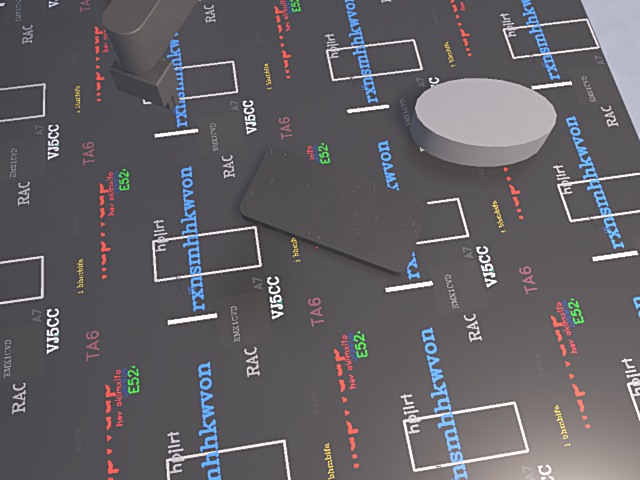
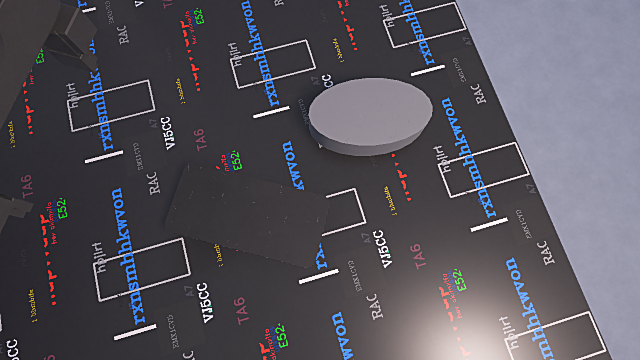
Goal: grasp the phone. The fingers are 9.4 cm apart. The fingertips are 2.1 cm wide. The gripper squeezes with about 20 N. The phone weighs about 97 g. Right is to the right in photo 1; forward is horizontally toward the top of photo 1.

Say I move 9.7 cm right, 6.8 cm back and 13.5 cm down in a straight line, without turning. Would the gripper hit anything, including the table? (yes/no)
no
